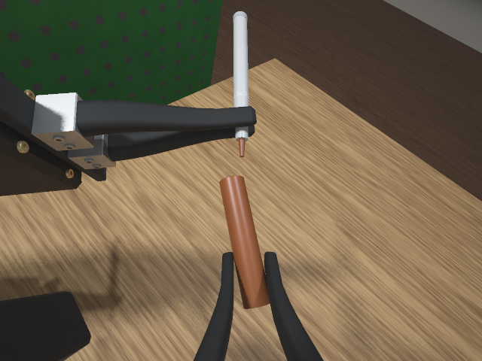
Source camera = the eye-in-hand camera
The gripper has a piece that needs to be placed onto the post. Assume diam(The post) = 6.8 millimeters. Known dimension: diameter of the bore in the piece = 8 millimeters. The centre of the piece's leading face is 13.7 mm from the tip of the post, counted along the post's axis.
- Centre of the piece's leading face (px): (231, 179)
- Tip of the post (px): (242, 156)
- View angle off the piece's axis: 73°
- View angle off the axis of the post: 68°
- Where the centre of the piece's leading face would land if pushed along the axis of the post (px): (231, 151)
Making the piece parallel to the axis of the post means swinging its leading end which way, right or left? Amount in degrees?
11° right
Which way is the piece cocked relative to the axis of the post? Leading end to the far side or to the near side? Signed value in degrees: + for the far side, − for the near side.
0
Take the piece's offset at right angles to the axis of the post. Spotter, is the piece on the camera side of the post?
Yes
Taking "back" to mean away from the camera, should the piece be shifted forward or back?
back
